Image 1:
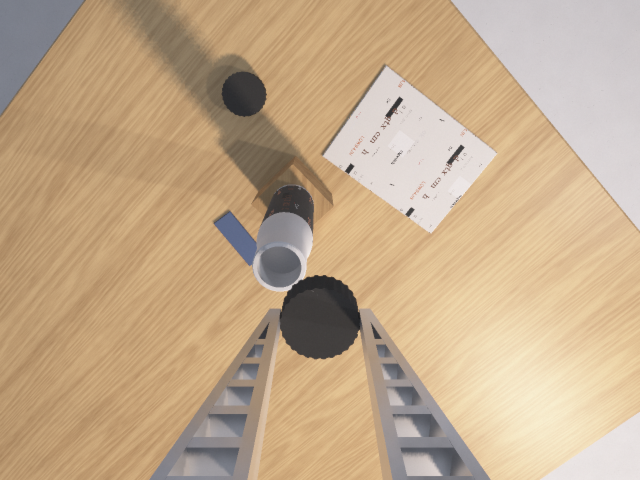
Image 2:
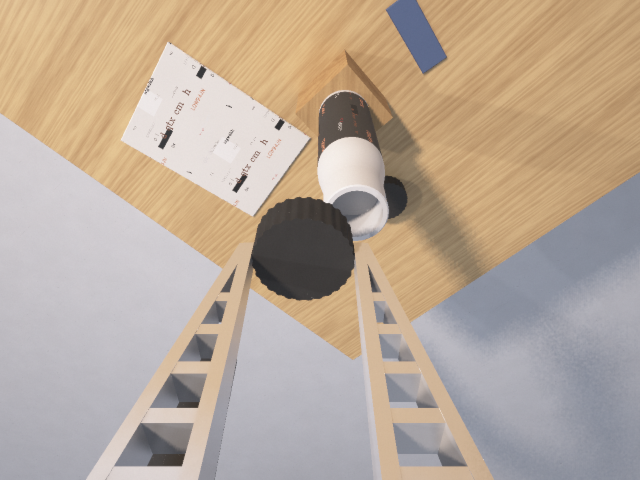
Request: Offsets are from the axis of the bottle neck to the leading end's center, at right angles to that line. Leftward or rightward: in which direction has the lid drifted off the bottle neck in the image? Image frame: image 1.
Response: Rightward

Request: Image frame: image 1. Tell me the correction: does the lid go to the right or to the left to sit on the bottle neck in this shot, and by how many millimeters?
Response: To the left, 20.1 millimeters

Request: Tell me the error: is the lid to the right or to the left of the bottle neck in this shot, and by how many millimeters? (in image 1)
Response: To the right, 20.1 millimeters

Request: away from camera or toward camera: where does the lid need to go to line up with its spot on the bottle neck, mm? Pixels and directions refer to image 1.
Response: toward camera, 5.6 mm

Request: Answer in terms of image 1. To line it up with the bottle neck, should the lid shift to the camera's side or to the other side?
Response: the camera's side

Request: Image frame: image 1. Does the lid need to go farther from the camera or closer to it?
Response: Closer to the camera, by 5.6 mm.
